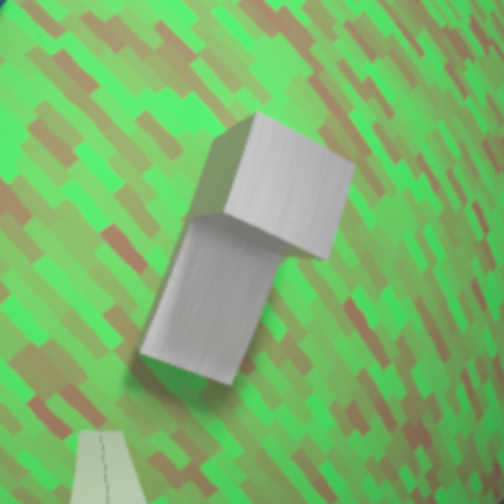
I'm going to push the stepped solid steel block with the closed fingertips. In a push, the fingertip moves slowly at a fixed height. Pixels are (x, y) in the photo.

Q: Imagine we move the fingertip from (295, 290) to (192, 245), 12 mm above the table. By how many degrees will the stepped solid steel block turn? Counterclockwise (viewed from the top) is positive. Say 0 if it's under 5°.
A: -48
